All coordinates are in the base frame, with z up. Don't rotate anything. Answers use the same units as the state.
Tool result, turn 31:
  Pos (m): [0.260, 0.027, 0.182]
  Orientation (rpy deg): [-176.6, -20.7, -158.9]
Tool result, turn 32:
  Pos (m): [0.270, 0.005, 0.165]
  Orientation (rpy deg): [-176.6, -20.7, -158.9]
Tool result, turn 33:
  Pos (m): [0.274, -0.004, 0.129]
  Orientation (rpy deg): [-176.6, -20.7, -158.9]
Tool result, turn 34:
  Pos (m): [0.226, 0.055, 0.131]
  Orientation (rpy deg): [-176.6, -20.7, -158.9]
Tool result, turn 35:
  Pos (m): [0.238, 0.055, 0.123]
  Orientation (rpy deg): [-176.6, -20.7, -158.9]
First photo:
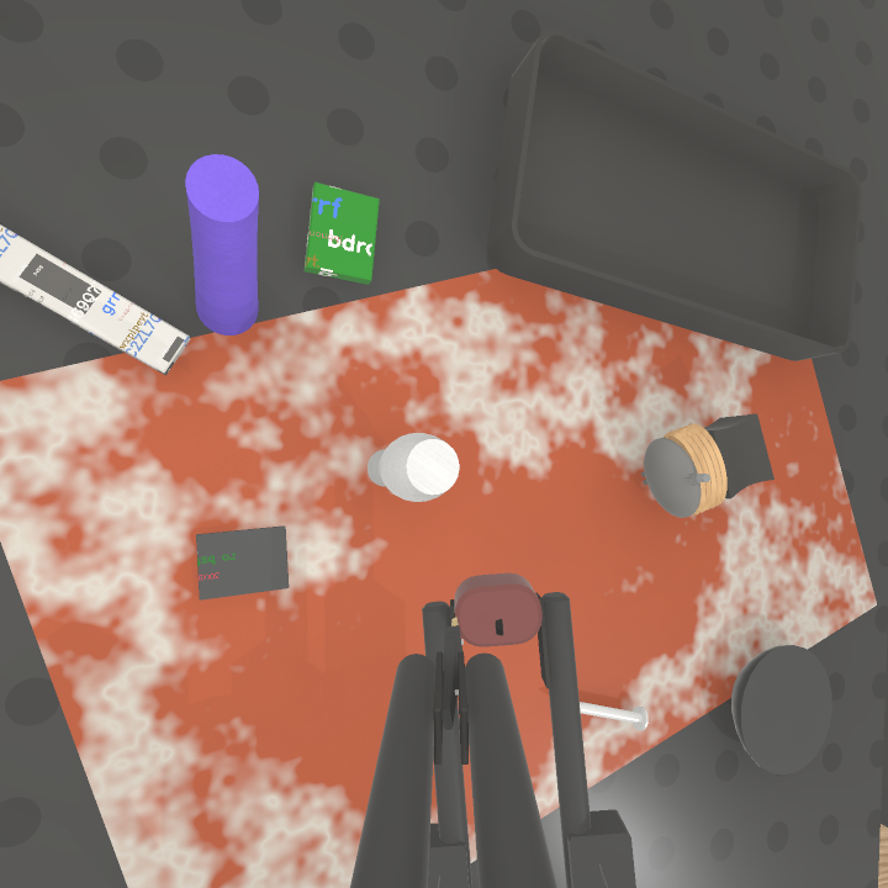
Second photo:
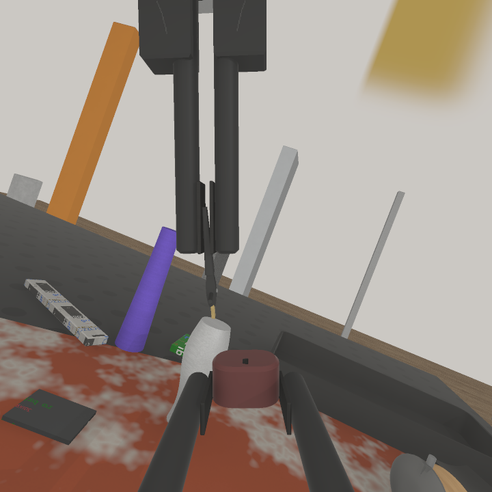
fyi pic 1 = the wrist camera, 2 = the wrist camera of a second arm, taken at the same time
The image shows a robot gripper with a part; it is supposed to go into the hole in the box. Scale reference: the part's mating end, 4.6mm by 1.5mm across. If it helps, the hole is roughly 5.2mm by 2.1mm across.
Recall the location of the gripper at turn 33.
[0.274, -0.004, 0.129]
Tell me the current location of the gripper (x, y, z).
[0.238, 0.055, 0.123]
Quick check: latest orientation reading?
[-176.6, -20.7, -158.9]
